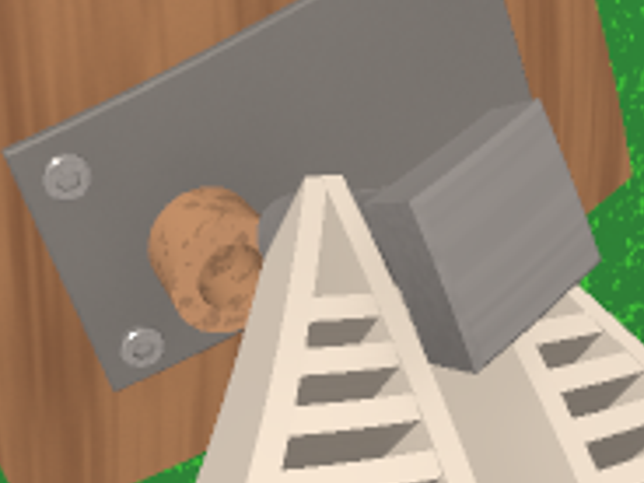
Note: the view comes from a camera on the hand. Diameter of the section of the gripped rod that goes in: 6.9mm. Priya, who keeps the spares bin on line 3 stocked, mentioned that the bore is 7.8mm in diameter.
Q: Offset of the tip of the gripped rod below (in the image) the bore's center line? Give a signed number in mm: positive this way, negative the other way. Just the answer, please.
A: -10.3
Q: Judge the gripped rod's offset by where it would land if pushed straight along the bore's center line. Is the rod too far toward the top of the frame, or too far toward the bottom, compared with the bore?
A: Too far toward the top
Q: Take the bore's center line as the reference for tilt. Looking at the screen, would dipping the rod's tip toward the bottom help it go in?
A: No
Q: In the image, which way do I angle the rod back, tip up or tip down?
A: Tip up
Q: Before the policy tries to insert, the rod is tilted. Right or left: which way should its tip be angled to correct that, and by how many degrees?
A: Right, 2 degrees
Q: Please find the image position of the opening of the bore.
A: [232, 277]
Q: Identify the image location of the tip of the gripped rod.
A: [290, 233]
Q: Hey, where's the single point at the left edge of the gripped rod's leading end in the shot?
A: [256, 236]
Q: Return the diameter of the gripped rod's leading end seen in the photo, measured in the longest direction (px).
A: 77 px
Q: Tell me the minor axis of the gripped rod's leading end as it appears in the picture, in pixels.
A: 66 px
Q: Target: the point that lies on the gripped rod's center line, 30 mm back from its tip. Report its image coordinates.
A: [501, 234]
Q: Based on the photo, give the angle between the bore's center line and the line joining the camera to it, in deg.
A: 31 degrees
